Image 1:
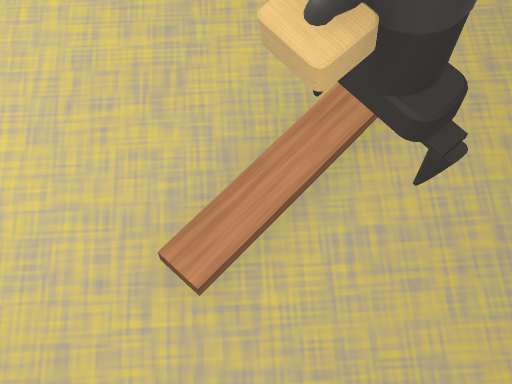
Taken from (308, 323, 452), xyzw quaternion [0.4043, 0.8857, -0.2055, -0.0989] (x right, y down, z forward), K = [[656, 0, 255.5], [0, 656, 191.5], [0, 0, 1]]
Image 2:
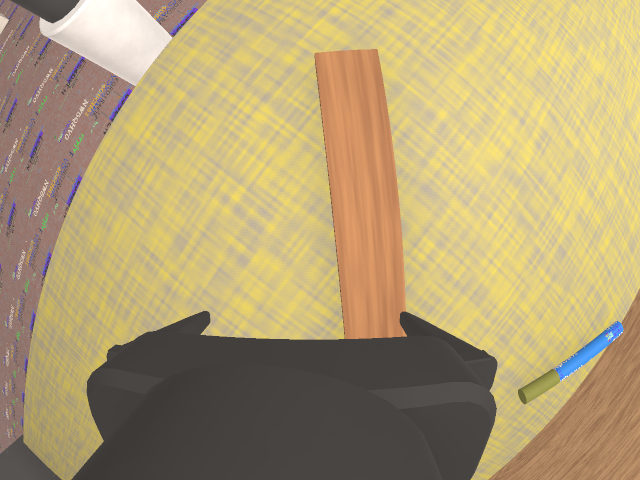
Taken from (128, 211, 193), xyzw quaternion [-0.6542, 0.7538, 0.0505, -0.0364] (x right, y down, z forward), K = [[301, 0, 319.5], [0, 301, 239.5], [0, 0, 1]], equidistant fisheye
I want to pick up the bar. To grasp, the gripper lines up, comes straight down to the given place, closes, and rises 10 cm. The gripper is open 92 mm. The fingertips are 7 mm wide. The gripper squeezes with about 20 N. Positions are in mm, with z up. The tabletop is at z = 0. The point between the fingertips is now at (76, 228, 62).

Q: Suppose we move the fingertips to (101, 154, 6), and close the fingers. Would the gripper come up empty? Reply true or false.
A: true

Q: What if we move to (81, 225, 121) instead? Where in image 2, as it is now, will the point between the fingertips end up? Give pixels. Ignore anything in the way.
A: (298, 382)

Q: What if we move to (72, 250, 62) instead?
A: (259, 333)

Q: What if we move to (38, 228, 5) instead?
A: (317, 339)

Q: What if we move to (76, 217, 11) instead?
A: (326, 286)

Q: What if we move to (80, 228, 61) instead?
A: (301, 311)

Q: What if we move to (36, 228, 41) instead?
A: (316, 368)

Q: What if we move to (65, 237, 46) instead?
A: (292, 330)

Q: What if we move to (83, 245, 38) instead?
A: (273, 295)
